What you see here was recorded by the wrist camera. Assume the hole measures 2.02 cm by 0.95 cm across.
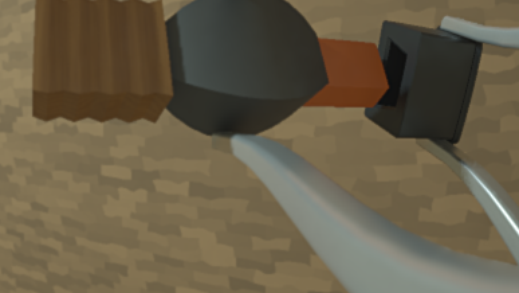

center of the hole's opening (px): (390, 77)
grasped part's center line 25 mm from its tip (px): (306, 68)
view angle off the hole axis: 52°
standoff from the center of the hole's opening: 5.1 mm
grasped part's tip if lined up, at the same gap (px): (377, 75)
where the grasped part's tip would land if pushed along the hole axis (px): (387, 73)
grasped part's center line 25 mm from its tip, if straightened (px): (303, 64)
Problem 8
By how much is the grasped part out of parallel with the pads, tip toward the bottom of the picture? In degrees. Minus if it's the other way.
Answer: -1
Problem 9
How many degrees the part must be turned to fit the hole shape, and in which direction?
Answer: 42° clockwise
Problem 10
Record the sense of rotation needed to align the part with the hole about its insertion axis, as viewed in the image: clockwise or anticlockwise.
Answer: clockwise
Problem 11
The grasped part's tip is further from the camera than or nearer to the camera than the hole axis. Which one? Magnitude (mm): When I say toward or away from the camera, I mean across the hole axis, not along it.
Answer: further, 1.7 mm
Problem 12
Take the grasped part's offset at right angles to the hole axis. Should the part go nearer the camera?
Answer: Yes
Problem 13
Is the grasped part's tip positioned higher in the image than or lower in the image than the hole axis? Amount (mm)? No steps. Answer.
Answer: higher, 1.0 mm
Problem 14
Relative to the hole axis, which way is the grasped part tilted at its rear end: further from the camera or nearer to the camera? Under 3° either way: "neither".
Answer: nearer
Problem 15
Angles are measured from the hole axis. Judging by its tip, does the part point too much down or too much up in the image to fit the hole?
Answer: up
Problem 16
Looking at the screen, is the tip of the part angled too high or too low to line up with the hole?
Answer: Too high
